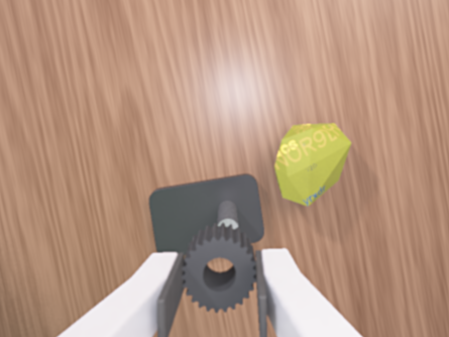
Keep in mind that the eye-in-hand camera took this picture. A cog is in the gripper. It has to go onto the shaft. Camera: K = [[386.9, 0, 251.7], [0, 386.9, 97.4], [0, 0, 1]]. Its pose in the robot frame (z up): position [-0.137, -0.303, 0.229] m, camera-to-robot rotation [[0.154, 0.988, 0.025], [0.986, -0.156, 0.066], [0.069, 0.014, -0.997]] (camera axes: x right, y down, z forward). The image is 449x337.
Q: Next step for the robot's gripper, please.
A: Move the cog 3.1 mm right and 4.9 mm farther from the camera. Then push it straight on.
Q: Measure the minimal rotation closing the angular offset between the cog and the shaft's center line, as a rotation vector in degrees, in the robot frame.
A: [0, 2, 0]
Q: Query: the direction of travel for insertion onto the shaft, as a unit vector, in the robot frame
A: [0.00, 0.00, -1.00]
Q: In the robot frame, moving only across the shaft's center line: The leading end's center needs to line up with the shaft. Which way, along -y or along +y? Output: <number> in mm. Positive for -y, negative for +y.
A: -2.2
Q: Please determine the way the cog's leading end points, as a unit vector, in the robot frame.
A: [0.03, 0.01, -1.00]
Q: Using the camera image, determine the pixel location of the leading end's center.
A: (220, 256)
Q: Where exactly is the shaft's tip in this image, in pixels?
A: (227, 229)
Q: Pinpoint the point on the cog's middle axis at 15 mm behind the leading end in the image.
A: (219, 273)
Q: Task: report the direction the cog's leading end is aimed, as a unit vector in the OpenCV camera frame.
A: [-0.06, 0.01, 1.00]
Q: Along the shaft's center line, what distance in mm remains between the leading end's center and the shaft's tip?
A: 43.0 mm
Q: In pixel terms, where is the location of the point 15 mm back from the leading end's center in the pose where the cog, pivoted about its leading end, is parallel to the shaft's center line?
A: (219, 275)
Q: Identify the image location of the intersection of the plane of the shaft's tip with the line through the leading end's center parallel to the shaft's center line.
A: (221, 219)
